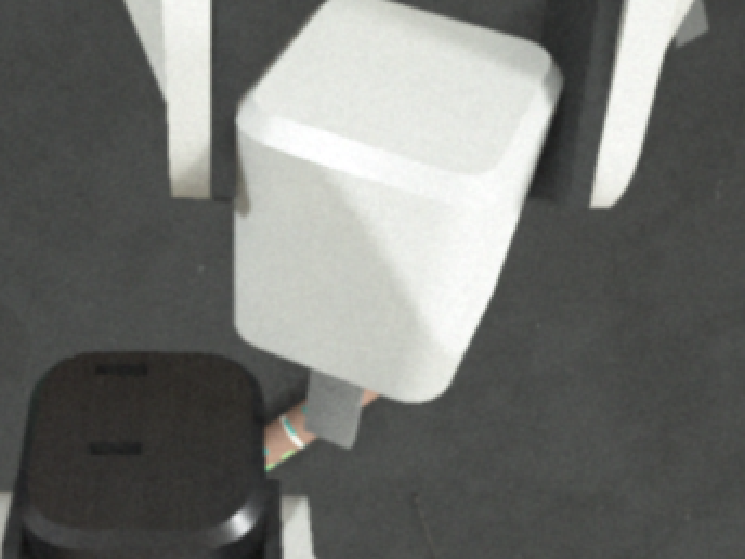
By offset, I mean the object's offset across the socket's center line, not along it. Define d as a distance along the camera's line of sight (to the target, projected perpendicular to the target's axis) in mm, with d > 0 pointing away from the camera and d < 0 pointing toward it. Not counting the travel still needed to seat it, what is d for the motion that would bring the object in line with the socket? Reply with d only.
-1.4

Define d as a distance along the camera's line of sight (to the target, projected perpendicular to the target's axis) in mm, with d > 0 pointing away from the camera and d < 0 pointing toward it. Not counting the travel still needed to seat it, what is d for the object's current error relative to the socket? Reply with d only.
1.4

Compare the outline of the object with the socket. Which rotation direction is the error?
Clockwise

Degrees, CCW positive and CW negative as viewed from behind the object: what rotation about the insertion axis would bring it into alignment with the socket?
26°

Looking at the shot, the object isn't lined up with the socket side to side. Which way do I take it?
Left

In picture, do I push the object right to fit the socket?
No

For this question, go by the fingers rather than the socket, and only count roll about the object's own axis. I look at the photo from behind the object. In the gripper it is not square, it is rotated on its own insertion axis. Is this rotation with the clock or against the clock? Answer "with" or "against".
with

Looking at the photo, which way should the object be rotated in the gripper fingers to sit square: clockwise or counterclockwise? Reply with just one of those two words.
counterclockwise
